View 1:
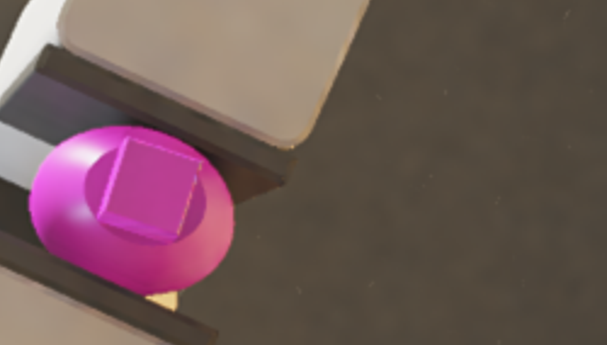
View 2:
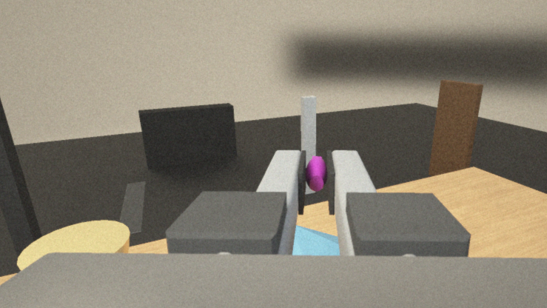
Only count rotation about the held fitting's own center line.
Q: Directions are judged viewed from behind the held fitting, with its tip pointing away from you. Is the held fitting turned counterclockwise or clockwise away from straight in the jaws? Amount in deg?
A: Clockwise, 6°
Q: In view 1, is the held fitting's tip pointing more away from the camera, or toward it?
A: Toward
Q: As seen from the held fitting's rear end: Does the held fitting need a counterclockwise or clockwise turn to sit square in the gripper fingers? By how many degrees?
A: Counterclockwise, 6°
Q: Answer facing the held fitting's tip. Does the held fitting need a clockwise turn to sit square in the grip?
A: Yes
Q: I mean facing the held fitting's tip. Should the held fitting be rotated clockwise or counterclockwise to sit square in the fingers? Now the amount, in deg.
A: Clockwise, 6°
